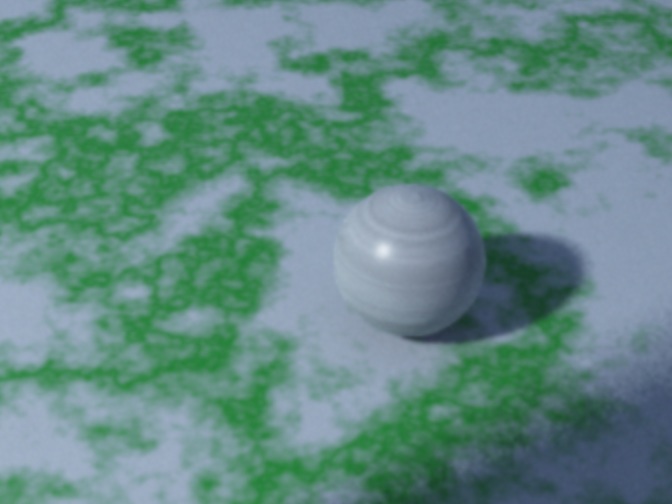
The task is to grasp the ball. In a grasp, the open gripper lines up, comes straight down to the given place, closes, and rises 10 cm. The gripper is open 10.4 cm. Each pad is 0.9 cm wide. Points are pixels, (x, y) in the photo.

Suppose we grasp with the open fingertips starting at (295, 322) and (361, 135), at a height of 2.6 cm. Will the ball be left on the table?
Yes
